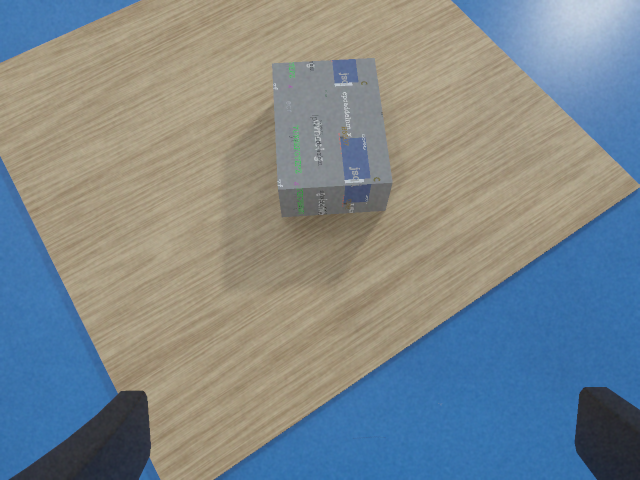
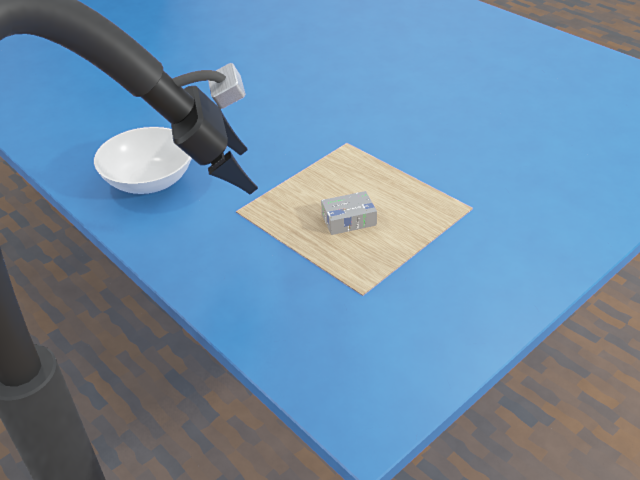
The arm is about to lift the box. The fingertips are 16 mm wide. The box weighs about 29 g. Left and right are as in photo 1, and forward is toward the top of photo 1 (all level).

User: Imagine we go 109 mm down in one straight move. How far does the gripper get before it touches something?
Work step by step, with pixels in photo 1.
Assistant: Path of the gripper's tip: (363, 420) to (342, 445)
Height above the table: 126 mm to 16 mm
Nothing is in the way.
Answer: All the way
